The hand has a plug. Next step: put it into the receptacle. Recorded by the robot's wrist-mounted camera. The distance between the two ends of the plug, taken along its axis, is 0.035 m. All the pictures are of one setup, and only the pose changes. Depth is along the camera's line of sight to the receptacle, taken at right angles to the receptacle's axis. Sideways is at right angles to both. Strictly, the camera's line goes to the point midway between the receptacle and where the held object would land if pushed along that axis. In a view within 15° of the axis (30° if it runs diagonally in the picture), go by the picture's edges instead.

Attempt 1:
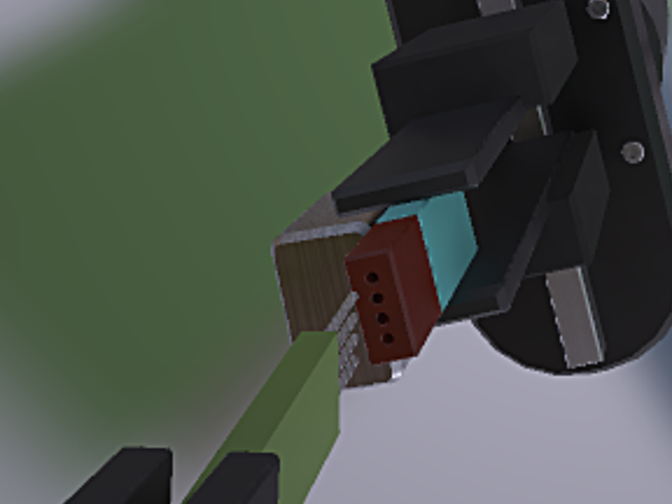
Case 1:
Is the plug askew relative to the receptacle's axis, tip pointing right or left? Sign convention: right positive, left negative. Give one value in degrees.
-4.4

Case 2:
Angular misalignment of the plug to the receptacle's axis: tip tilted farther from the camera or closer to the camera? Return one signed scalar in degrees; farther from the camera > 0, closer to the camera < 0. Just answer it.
-2.1

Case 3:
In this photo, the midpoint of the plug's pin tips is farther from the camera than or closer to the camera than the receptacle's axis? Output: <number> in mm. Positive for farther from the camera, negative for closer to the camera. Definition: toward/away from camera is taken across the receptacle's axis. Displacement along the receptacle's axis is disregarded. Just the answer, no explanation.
-0.8

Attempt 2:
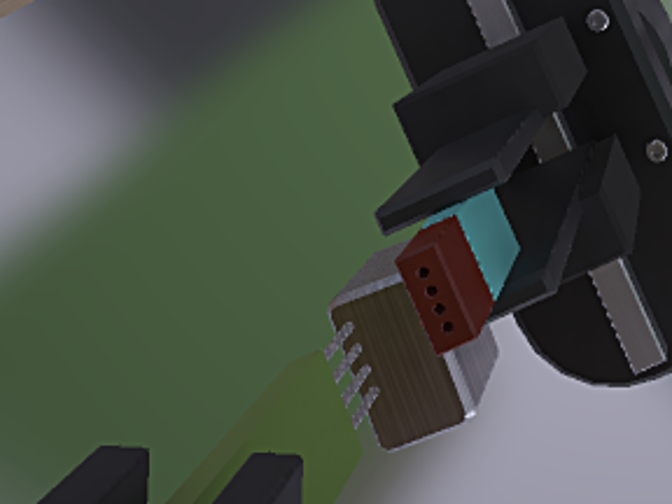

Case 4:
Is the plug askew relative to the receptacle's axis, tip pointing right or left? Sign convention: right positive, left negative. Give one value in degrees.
+0.4

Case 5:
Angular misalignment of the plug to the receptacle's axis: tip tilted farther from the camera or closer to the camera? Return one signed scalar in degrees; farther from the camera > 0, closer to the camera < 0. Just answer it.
+0.2

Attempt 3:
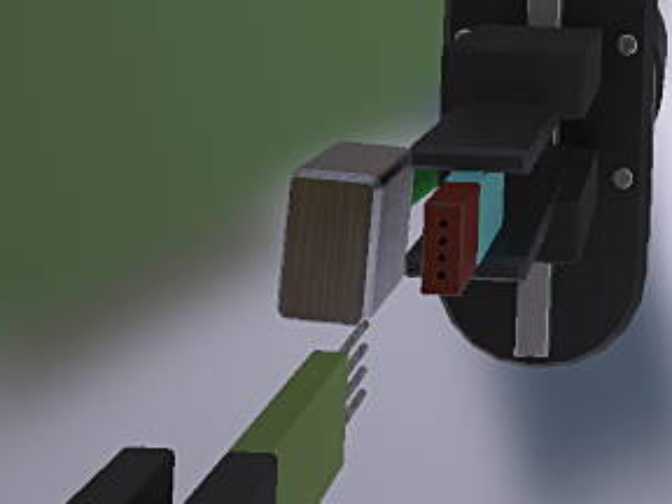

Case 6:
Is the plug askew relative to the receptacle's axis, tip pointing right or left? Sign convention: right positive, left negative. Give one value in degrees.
0.0

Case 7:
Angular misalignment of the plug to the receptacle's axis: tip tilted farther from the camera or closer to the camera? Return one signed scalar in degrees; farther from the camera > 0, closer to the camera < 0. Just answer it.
0.0

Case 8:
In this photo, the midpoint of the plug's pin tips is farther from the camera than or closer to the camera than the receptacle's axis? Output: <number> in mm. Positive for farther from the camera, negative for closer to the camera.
0.0

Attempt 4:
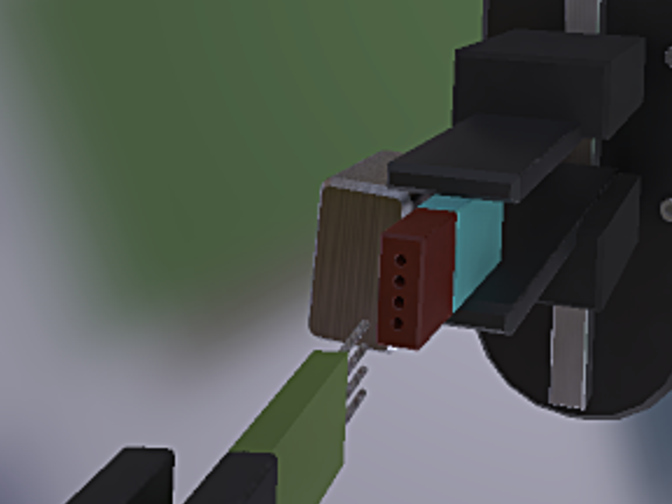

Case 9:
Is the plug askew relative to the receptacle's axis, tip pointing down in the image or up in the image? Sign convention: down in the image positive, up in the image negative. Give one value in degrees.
-7.5

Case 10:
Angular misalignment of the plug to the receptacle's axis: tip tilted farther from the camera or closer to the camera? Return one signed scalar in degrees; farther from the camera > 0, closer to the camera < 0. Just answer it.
+5.8

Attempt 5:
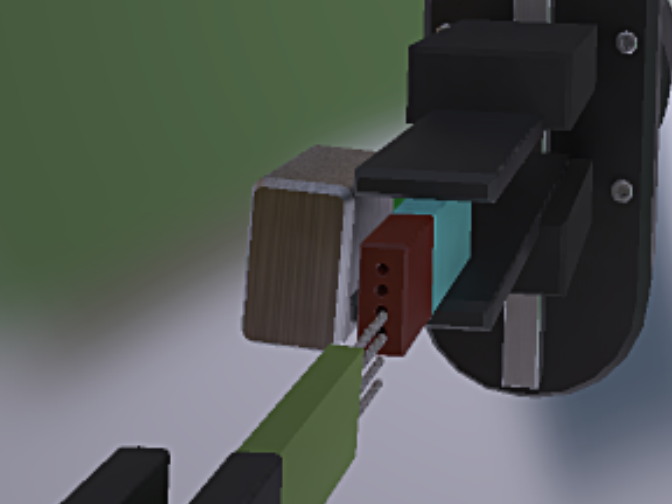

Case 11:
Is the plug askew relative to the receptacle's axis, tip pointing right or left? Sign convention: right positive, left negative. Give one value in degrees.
+0.9

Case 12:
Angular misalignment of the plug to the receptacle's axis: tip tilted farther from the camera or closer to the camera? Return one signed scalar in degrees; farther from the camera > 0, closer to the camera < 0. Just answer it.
-2.3
